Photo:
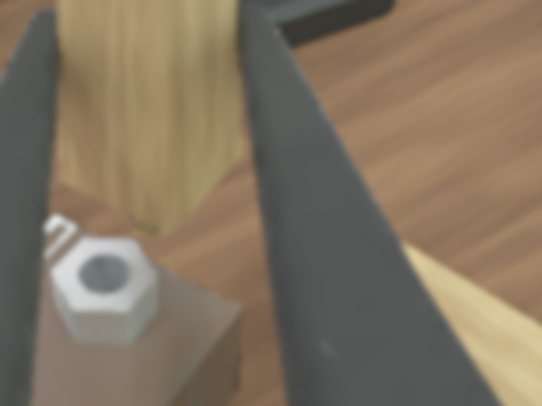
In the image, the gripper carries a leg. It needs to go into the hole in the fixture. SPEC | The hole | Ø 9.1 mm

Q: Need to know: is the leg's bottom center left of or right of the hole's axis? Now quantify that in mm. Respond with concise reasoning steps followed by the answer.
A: Bottom at (152, 219), hole at (104, 273)
Gap along the axis ≈ 4.0 mm
Pushed straight in, it lands at (153, 236)
Its miss has a component of 50.6 px right
Scale that way ≈ 5.93 px/mm
Offset = 50.6 / 5.93 = 8.5 mm
Final answer: Right, 8.5 mm
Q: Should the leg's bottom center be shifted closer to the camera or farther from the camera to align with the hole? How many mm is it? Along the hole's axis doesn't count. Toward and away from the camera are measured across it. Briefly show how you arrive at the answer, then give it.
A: Bottom at (152, 219), hole at (104, 273)
Gap along the axis ≈ 4.0 mm
Pushed straight in, it lands at (153, 236)
Its miss has a component of 35.2 px farther from the camera
Scale that way ≈ 4.47 px/mm
Offset = 35.2 / 4.47 = 7.9 mm
Final answer: Closer, 7.9 mm
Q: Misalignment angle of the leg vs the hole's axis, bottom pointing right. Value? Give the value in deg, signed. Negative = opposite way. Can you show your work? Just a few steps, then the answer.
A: Bottom at (152, 219)
30 mm back along its center line: (149, 83)
If it were straight, that would be at (149, 82)
The difference has a component of 0.0 px right
At about 6.61 px/mm, that's 0.0 / 6.61 = 0.0 mm
Its top leans asin(0.0 / 30) = 0° that way
Final answer: 0
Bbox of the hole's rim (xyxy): [77, 253, 131, 294]
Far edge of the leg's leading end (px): (151, 203)
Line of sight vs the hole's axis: 41°
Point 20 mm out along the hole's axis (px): (98, 188)
